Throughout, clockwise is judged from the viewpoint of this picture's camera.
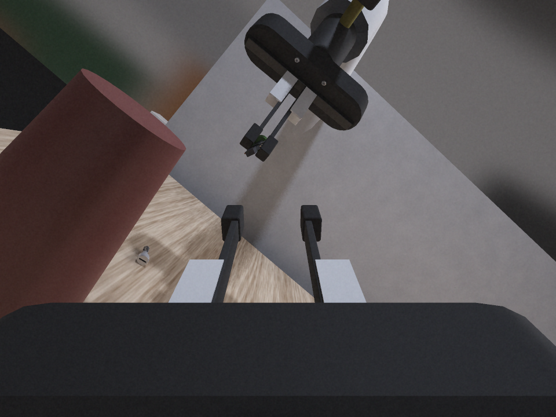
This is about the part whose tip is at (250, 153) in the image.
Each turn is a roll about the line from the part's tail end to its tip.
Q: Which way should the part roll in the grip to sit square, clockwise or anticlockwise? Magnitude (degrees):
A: Anticlockwise, 28 deg
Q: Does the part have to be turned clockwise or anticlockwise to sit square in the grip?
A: Anticlockwise
